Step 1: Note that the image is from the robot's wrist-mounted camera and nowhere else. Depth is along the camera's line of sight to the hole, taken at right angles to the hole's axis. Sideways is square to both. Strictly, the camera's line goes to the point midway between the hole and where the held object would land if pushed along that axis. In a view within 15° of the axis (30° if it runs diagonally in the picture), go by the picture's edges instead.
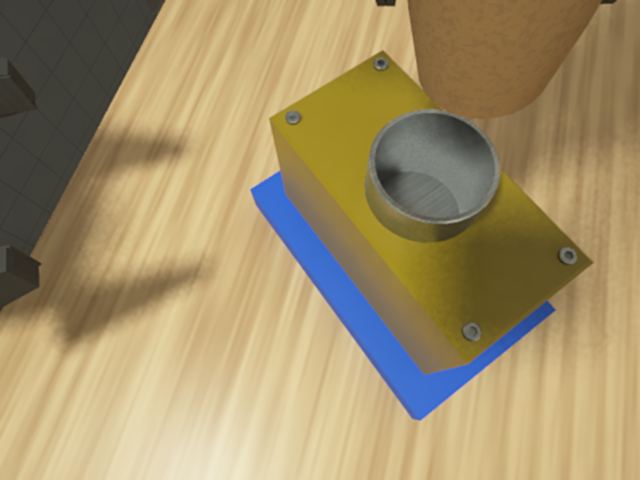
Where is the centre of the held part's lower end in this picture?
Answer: [482, 65]
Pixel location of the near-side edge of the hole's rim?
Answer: [412, 211]
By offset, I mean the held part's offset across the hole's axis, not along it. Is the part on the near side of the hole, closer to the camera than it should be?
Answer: No
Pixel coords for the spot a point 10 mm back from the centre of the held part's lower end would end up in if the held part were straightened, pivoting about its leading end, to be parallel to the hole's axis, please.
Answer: [501, 25]
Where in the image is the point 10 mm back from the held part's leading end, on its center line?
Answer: [491, 25]
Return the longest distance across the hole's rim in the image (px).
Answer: 121 px
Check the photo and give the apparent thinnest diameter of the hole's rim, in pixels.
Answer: 103 px
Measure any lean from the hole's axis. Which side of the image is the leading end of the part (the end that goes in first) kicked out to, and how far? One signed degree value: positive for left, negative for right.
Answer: -9°
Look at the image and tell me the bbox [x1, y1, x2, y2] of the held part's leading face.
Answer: [417, 17, 551, 118]
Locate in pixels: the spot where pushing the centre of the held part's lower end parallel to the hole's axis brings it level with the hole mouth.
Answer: [449, 138]
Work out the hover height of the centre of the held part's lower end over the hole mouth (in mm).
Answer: 26.0 mm
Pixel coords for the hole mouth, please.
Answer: [434, 162]
